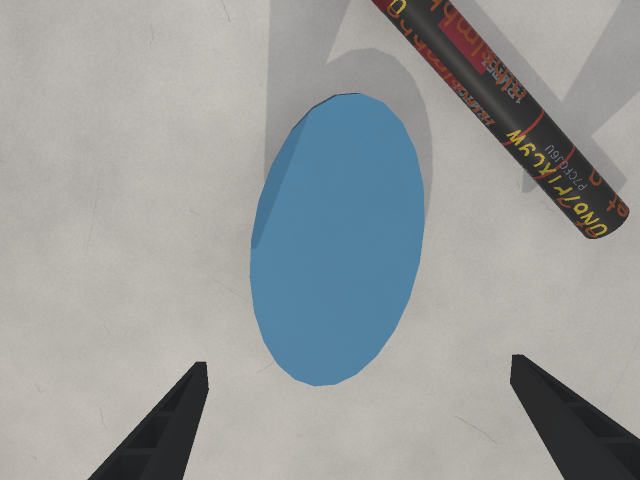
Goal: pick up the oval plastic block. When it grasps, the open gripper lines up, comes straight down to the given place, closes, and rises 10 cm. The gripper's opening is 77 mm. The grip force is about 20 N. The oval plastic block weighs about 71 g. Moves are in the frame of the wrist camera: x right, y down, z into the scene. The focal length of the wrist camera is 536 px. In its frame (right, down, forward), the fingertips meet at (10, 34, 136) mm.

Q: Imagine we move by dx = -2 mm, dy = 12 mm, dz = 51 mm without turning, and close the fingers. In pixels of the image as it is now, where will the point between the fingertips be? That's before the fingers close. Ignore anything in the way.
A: (343, 369)

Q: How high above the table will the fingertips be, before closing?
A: 14 mm

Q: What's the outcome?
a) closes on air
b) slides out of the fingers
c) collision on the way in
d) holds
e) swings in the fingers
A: b

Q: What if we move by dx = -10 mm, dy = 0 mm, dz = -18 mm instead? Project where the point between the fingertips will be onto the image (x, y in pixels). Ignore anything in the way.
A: (319, 391)

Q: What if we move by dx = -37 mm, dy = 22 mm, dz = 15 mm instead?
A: (224, 437)

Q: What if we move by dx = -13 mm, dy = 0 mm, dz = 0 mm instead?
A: (310, 372)

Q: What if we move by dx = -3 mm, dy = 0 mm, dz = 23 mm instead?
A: (342, 353)
